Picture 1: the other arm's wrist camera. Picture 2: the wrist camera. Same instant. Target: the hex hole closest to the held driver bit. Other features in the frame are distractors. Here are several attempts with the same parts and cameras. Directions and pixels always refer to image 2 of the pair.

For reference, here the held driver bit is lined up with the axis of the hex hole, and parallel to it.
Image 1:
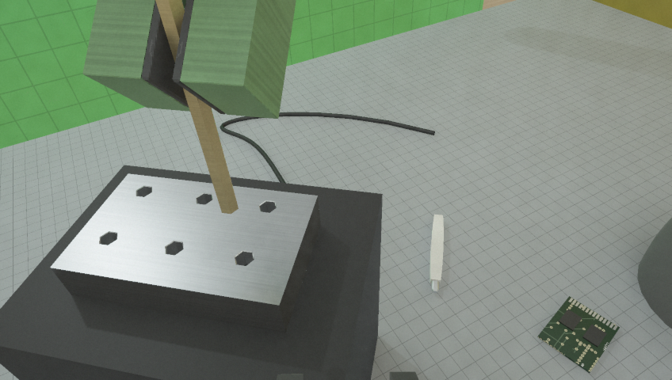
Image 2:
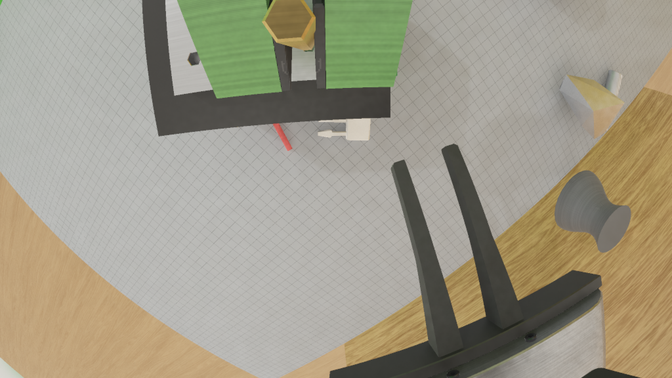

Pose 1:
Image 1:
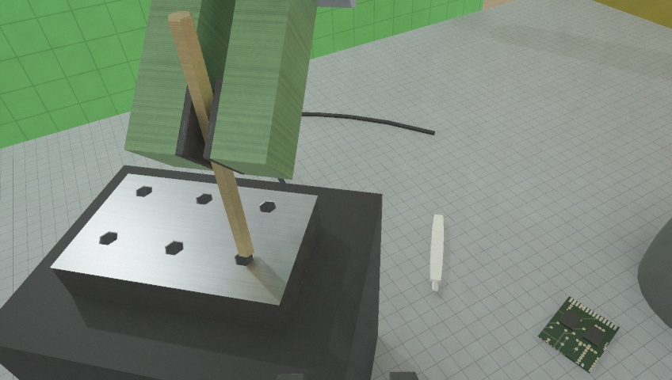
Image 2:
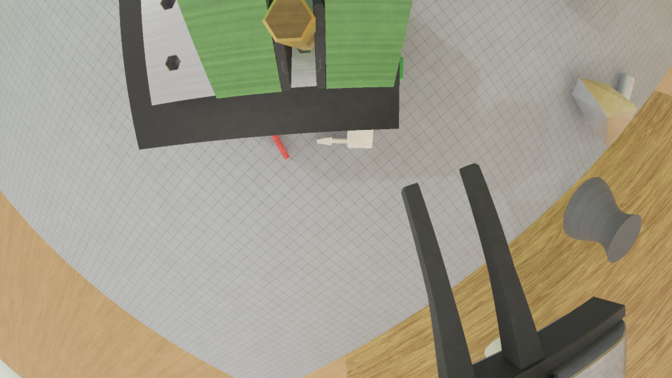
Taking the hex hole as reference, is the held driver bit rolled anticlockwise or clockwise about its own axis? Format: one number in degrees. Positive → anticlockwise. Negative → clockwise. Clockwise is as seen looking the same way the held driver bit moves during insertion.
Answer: -2
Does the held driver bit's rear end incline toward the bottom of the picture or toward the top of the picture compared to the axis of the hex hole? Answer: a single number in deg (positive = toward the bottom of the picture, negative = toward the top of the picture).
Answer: 0
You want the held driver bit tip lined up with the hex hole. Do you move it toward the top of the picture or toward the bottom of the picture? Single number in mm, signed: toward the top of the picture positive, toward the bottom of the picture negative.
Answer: -0.7
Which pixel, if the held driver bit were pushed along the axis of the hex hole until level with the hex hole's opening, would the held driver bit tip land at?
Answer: (307, 43)
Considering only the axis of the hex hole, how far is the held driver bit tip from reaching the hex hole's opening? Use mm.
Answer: 2.7 mm

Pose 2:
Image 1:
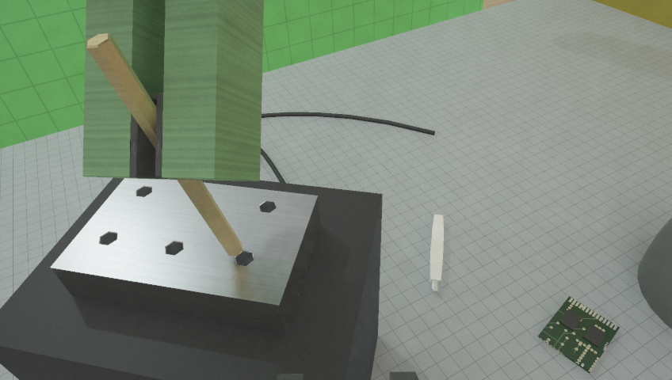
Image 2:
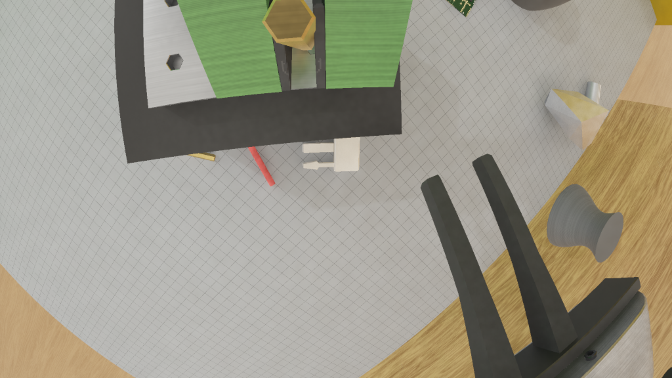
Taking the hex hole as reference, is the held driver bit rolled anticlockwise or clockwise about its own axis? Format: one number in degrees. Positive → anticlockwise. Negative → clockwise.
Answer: 0
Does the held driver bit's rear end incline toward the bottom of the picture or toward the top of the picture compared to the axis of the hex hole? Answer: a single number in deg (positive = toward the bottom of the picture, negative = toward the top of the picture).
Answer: 8
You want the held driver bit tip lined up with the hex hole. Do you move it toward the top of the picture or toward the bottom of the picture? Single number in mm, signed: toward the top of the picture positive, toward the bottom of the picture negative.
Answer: -0.5
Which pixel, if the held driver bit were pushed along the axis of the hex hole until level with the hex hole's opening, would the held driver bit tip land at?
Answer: (306, 44)
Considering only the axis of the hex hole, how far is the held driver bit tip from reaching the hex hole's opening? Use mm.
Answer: 2.5 mm

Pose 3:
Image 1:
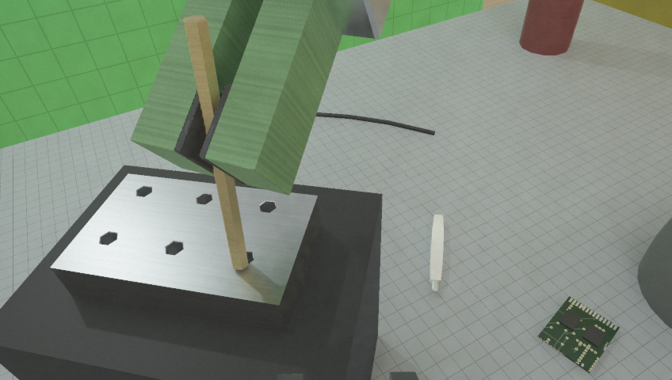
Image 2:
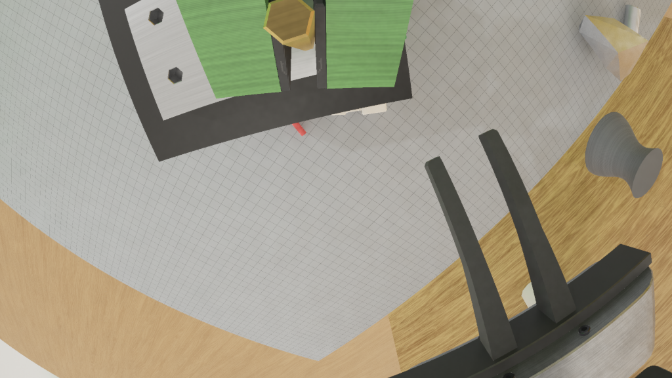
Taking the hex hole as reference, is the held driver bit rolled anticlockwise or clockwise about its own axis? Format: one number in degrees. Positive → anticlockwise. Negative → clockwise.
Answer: 4
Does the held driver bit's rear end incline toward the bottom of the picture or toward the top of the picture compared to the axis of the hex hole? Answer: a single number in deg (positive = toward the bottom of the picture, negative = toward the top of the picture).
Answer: -7
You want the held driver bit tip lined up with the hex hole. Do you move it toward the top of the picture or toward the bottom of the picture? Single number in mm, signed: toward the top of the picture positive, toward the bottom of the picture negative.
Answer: 3.1
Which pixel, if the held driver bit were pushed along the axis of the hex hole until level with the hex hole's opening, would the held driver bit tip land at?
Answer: (307, 43)
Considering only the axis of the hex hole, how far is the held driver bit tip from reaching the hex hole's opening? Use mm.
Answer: 0.4 mm

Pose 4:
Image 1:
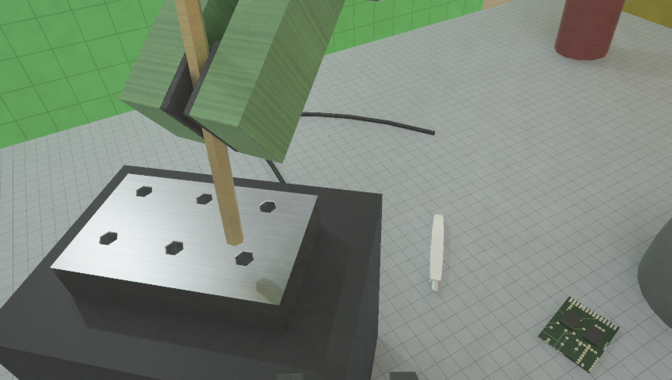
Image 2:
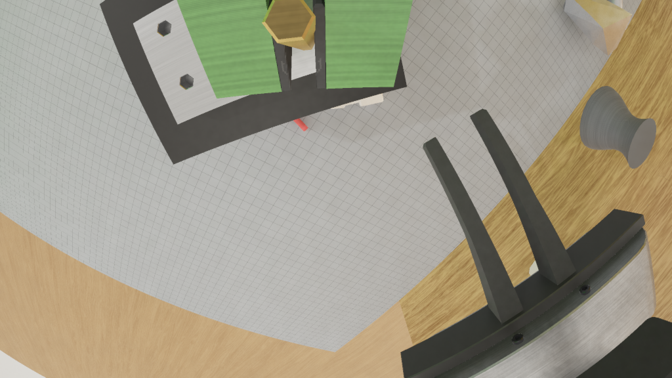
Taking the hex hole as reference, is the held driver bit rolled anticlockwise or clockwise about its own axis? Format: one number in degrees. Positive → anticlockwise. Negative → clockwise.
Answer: -12
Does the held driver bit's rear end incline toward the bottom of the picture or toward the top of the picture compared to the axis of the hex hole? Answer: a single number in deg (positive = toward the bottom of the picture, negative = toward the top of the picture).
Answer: -8
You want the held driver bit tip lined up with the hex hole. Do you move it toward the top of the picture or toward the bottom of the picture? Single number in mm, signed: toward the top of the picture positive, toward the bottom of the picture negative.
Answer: 1.9
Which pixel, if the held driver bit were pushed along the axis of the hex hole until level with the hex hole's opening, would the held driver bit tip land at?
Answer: (306, 40)
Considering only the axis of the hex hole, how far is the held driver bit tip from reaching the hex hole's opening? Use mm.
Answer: 10.6 mm
